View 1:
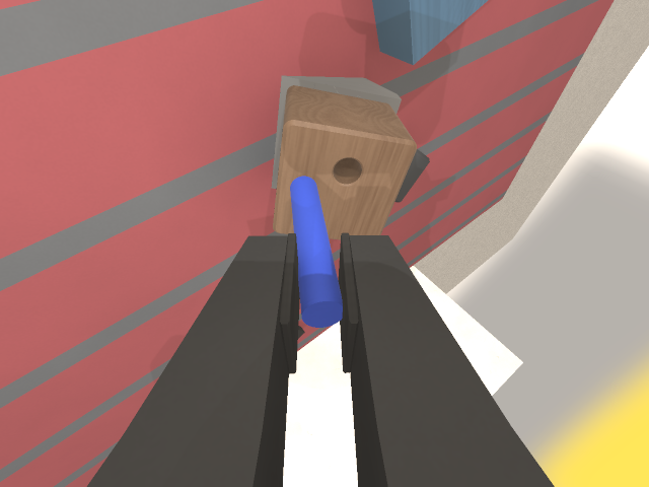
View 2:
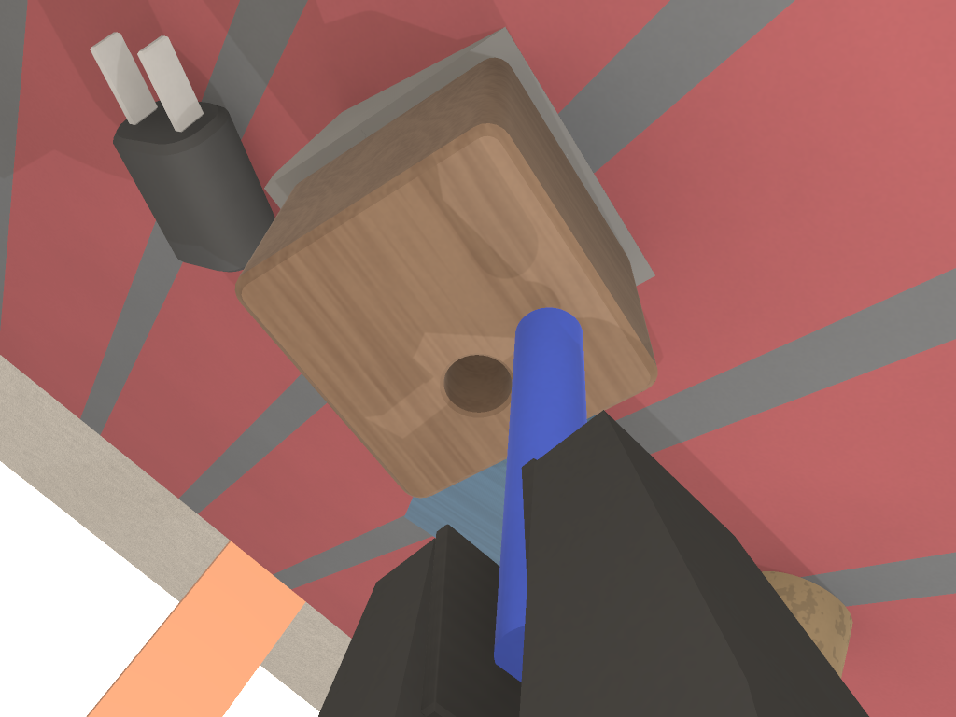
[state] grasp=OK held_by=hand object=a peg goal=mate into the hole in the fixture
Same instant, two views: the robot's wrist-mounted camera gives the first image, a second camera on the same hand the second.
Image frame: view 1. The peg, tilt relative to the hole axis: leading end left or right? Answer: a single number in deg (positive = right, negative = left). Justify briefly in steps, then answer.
Leading end at [303, 188]
30 mm back along its center line: [314, 257]
If it were straight, that would be at [305, 260]
The difference has a component of 9.5 px right
At about 4.48 px/mm, that's 9.5 / 4.48 = 2.1 mm
Its rear end leans asin(2.1 / 30) = 4° that way, so its leading end points left
So: -4
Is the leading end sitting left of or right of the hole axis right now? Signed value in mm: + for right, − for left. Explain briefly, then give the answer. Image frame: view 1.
Leading end at [303, 188], hole at [347, 172]
Gap along the axis ≈ 5.6 mm
Pushed straight in, it lands at [303, 178]
Its miss has a component of 44.8 px left
Scale that way ≈ 3.23 px/mm
Offset = 44.8 / 3.23 = 13.9 mm
So: -13.9
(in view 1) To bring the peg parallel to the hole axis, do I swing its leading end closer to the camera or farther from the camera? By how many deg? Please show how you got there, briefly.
Leading end at [303, 188]
30 mm back along its center line: [314, 257]
If it were straight, that would be at [305, 260]
The difference has a component of 1.4 px closer to the camera
At about 3.18 px/mm, that's 1.4 / 3.18 = 0.4 mm
Its rear end leans asin(0.4 / 30) = 1° that way, so its leading end points farther from the camera
So: 1 degree closer
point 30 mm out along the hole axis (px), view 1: [363, 236]
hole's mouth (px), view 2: [477, 386]
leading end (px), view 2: [548, 336]
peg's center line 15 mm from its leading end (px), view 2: [548, 414]
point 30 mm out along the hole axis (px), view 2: [466, 545]
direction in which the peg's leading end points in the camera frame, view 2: [0.07, -0.57, 0.82]
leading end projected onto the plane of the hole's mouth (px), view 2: [547, 314]
